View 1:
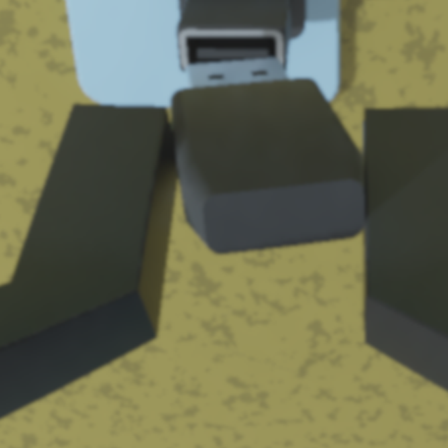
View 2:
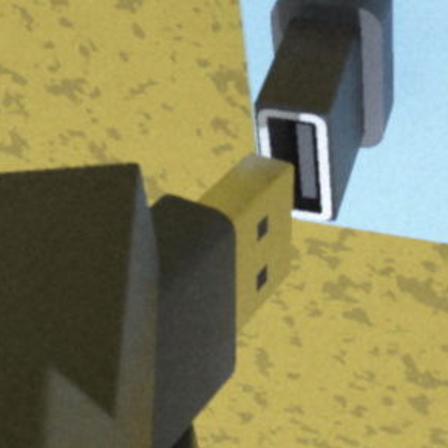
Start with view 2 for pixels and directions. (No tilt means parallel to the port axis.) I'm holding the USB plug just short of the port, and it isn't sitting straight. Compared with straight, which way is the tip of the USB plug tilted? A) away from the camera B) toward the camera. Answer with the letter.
A
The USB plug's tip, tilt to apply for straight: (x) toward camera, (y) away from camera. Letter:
x
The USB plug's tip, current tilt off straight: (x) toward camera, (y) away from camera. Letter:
y
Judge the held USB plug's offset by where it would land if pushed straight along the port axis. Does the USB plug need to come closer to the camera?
No.
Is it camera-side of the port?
Yes.
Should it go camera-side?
No.
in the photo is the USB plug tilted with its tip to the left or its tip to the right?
right
